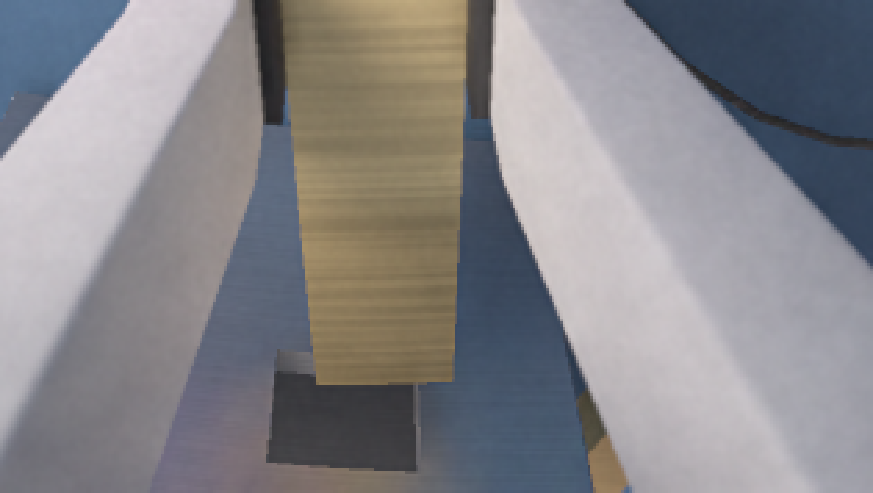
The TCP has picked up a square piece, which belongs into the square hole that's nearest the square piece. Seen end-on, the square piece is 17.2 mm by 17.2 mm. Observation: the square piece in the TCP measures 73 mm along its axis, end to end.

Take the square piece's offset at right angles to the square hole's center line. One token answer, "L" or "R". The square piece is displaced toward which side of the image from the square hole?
R
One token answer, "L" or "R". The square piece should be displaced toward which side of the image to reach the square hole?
L
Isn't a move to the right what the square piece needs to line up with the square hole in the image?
No
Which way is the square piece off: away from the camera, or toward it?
away
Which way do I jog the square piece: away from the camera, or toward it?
toward
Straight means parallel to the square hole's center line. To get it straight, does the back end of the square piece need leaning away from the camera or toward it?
Away from the camera
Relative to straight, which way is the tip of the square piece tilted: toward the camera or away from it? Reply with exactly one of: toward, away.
away
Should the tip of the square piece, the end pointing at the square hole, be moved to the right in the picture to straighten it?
No
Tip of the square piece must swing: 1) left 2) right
1
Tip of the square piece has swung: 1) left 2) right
2
